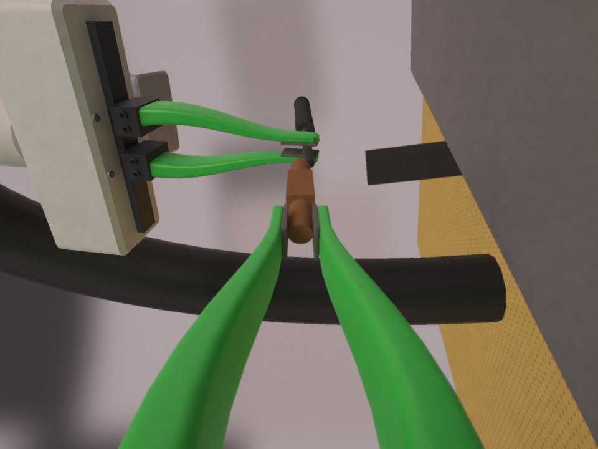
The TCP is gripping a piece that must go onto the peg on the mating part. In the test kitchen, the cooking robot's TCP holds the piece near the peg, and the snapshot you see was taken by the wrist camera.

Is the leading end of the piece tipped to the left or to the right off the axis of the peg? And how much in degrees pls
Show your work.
Leading end at (300, 168)
50 mm back along its center line: (300, 203)
If it were straight, that would be at (303, 213)
The difference has a component of 1.9 px to the left
At about 2.49 px/mm, that's 1.9 / 2.49 = 0.8 mm
Its rear end leans asin(0.8 / 50) = 1° that way, so its leading end points to the right
=> right, 1°
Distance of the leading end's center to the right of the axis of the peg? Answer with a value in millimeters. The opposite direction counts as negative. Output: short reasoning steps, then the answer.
Leading end at (300, 168), peg at (309, 163)
Gap along the axis ≈ 0.6 mm
Pushed straight on, it lands at (300, 167)
Its miss has a component of 9.5 px to the left
Scale that way ≈ 1.93 px/mm
Offset = 9.5 / 1.93 = 4.9 mm
=> -4.9
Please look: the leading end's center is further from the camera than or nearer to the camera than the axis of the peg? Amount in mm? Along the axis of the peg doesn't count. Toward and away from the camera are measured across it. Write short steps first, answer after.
Leading end at (300, 168), peg at (309, 163)
Gap along the axis ≈ 0.6 mm
Pushed straight on, it lands at (300, 167)
Its miss has a component of 2.9 px further from the camera
Scale that way ≈ 1.82 px/mm
Offset = 2.9 / 1.82 = 1.6 mm
=> further, 1.6 mm
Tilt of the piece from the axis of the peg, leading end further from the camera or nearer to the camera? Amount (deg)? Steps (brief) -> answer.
Leading end at (300, 168)
50 mm back along its center line: (300, 203)
If it were straight, that would be at (303, 213)
The difference has a component of 10.0 px nearer to the camera
At about 2.22 px/mm, that's 10.0 / 2.22 = 4.5 mm
Its rear end leans asin(4.5 / 50) = 5° that way, so its leading end points further from the camera
=> further, 5°
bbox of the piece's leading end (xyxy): [290, 158, 310, 177]
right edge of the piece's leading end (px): (310, 167)
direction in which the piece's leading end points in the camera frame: [0.00, -0.41, 0.91]
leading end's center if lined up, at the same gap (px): (309, 164)
